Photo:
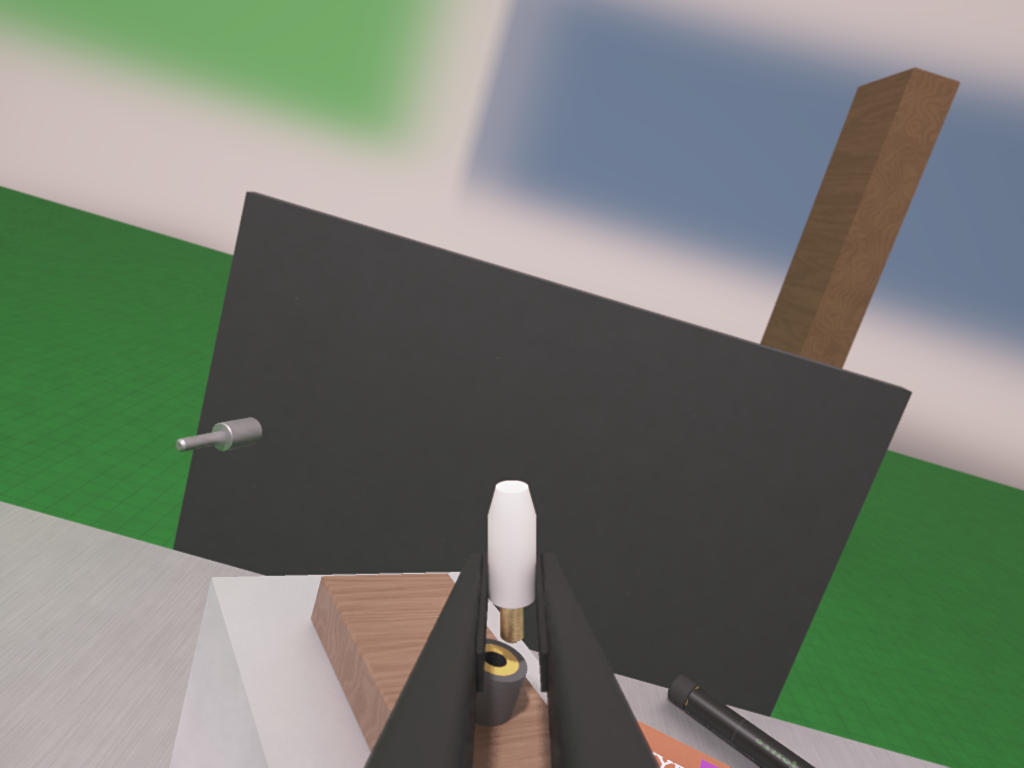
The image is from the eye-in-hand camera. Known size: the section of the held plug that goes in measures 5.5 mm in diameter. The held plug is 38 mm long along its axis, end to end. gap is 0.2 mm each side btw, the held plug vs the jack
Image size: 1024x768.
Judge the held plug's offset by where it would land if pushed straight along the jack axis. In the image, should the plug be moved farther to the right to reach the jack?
No
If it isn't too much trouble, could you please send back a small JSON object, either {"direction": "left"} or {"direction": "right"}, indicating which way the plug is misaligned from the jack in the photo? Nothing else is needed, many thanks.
{"direction": "right"}
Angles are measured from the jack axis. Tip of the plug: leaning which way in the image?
Right
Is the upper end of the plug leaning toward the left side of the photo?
Yes
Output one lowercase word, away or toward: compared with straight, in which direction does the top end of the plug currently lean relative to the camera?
toward
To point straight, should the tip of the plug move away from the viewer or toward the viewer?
toward
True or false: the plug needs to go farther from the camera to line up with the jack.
False
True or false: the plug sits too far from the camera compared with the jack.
True
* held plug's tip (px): (512, 638)
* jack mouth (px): (495, 659)
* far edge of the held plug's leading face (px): (513, 633)
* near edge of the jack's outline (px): (492, 666)
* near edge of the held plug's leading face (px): (510, 643)
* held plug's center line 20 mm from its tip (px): (512, 559)
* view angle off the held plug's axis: 57°
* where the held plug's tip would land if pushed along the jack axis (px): (504, 660)
